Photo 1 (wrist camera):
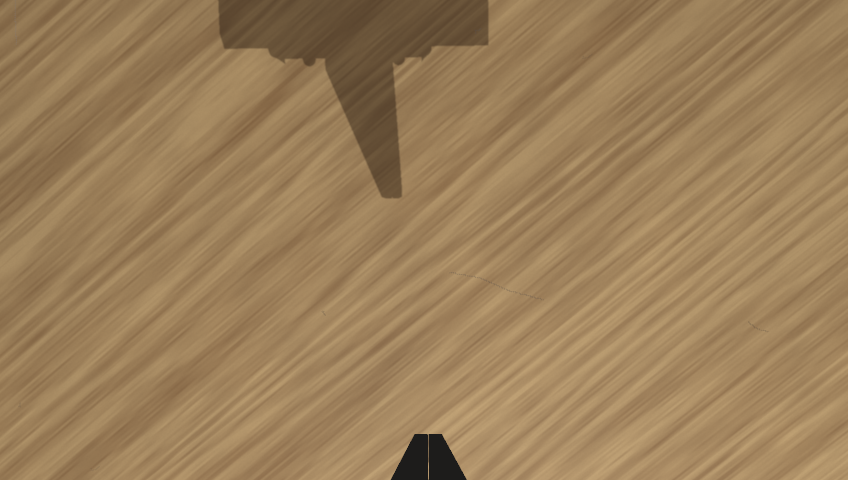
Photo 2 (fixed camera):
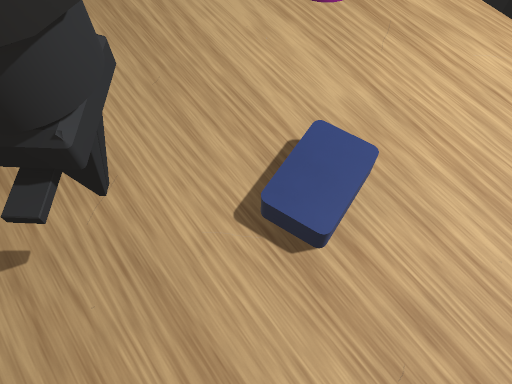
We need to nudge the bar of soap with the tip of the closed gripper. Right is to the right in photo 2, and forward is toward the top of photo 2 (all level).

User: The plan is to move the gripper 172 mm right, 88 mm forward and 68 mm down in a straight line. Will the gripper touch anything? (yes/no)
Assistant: yes
